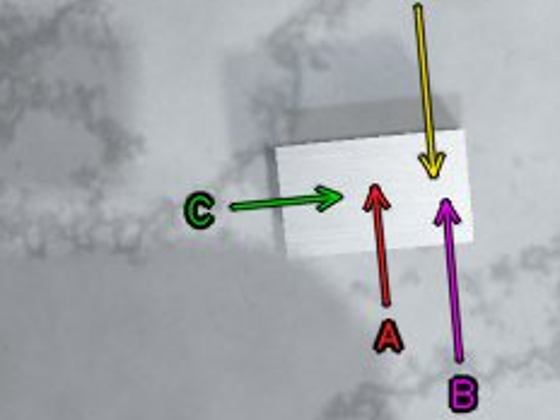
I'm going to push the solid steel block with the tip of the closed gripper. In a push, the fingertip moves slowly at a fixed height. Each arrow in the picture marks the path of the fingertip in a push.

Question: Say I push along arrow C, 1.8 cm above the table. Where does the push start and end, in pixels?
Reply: From (232, 207) to (338, 196)

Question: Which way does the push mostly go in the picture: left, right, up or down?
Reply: right

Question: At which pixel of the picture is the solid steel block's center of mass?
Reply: (377, 190)

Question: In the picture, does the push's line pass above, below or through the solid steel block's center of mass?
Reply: Through it

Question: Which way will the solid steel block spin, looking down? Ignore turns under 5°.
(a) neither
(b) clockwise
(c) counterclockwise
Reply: a
